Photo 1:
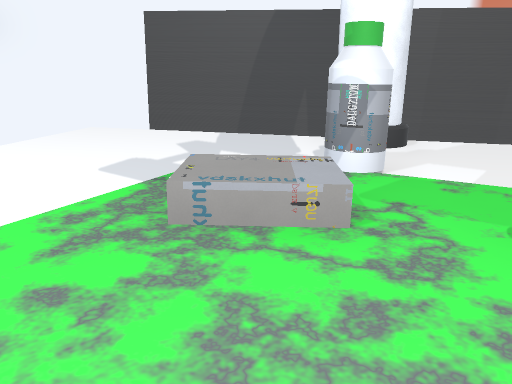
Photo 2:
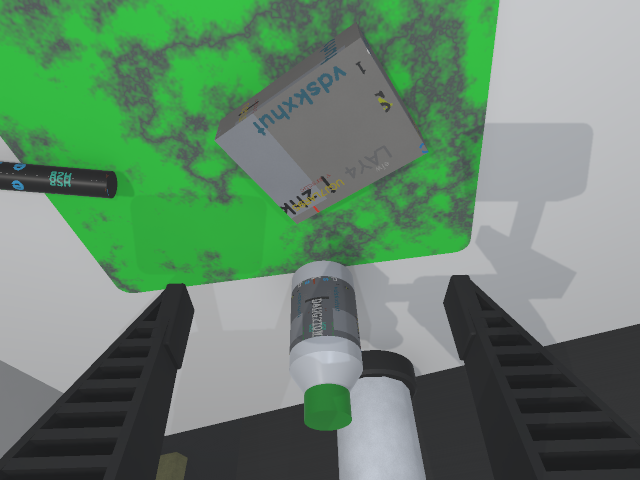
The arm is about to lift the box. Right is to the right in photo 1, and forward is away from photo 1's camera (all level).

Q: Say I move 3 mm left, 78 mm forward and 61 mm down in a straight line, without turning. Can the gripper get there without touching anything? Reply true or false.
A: true
